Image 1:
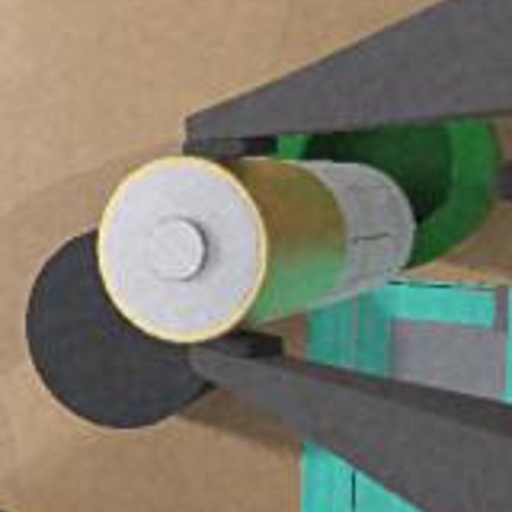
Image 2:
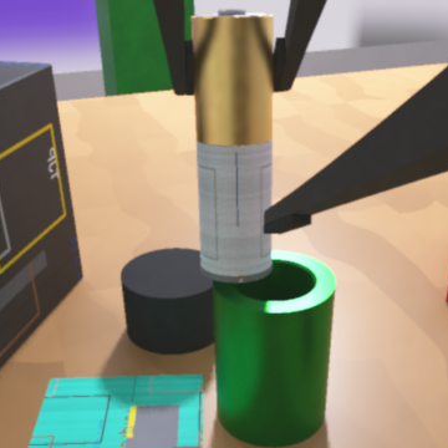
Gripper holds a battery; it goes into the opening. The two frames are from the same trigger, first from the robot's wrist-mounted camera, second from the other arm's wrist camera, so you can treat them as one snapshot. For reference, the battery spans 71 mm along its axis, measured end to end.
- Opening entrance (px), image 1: (377, 161)
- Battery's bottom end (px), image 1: (351, 228)
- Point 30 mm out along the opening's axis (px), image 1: (349, 159)
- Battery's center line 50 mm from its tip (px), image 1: (242, 241)
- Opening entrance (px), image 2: (273, 279)
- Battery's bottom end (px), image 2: (236, 270)
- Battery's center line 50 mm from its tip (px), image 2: (233, 96)
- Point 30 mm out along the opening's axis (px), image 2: (276, 183)
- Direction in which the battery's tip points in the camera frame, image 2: [0.02, 0.91, 0.41]
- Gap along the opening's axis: 1.4 mm
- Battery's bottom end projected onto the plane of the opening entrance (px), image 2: (236, 274)
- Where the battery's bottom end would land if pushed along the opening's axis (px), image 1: (352, 227)
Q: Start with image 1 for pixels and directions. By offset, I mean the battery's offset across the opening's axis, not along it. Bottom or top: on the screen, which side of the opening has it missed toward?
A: bottom
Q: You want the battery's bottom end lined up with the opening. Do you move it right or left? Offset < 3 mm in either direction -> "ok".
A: Right
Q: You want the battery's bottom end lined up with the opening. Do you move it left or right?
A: Right
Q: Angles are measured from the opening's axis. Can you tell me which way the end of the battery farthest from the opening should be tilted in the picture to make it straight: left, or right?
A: Right
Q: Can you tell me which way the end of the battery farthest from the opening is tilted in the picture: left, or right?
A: Left
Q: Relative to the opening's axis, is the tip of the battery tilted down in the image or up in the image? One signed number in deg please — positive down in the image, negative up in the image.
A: 0
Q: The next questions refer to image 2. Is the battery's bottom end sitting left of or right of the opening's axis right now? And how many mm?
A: Left, 11.1 mm
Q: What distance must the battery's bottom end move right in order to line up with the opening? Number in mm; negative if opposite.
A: 11.1
